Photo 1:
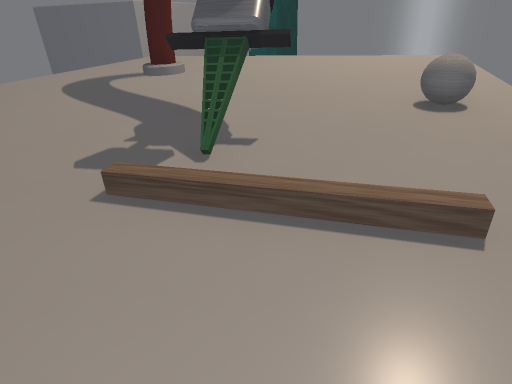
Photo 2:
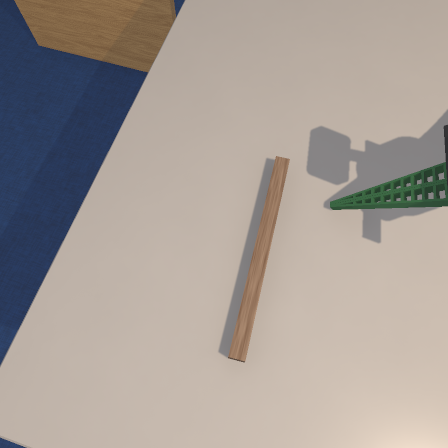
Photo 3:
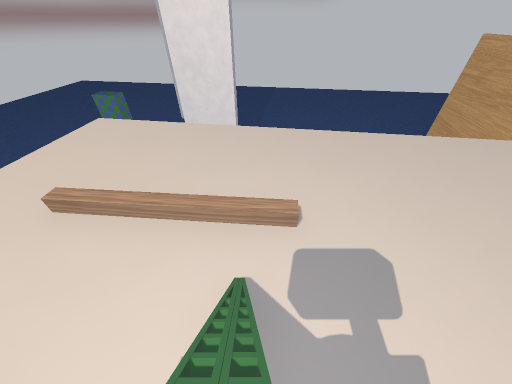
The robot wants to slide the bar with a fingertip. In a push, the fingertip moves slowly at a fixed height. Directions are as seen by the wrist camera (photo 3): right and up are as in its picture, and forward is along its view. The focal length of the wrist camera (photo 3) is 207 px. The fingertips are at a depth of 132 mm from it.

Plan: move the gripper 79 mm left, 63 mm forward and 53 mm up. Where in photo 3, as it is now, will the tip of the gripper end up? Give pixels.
[160, 197]

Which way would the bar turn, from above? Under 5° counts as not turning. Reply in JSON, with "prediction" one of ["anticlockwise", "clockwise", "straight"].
{"prediction": "straight"}

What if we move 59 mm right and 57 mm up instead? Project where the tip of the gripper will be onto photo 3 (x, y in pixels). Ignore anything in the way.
[332, 194]
